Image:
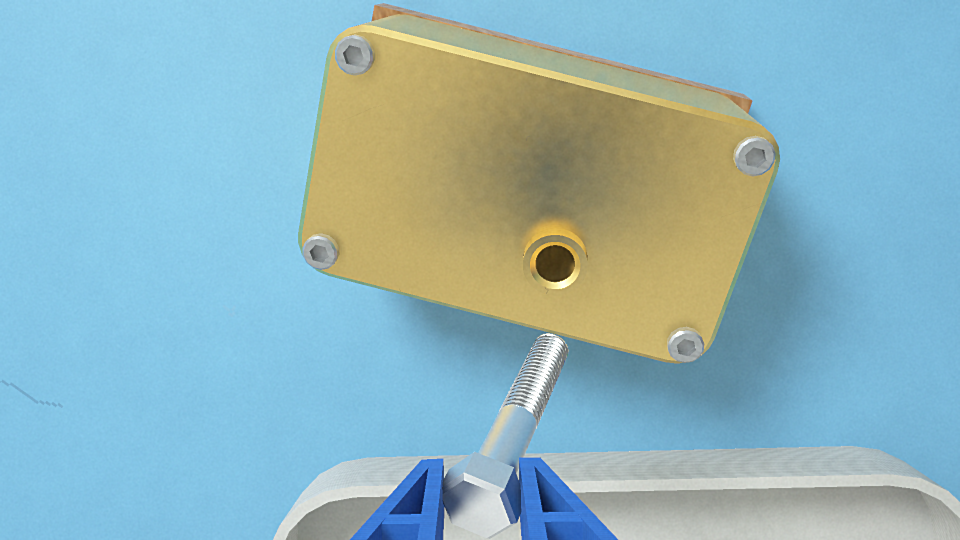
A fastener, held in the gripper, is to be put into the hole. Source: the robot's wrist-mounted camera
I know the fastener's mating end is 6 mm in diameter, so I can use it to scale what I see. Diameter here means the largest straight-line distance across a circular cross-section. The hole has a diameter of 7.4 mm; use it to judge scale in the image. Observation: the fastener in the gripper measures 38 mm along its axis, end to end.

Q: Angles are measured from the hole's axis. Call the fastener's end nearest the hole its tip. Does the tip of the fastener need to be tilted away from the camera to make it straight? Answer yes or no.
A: yes
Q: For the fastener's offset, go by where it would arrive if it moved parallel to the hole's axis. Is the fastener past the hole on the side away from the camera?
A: Yes
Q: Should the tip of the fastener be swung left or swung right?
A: It should be swung left.
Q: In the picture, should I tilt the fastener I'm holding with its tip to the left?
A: Yes
